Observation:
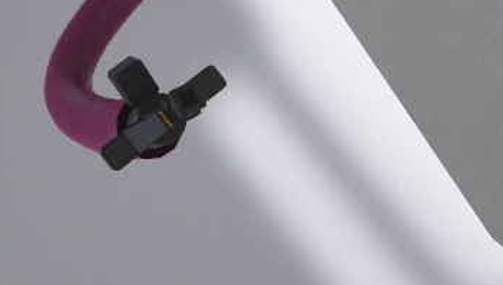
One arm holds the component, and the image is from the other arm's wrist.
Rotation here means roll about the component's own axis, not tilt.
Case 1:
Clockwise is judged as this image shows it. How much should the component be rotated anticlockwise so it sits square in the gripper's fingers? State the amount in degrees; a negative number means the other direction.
13
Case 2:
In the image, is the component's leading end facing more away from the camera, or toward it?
toward
